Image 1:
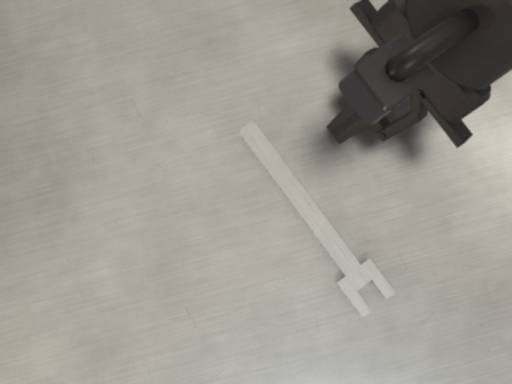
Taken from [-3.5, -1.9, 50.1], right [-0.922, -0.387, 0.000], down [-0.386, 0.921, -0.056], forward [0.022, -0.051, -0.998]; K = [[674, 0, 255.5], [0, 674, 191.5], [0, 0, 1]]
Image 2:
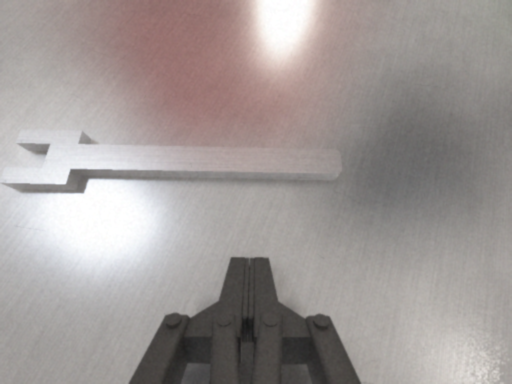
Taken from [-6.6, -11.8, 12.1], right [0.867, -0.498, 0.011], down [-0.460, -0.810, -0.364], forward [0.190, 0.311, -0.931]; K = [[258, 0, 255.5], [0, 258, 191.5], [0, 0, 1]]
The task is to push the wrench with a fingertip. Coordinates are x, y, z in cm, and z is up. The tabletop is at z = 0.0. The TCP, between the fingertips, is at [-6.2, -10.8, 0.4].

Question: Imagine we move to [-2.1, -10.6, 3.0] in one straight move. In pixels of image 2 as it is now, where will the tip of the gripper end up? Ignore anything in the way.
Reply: [341, 200]

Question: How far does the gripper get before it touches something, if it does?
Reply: All the way
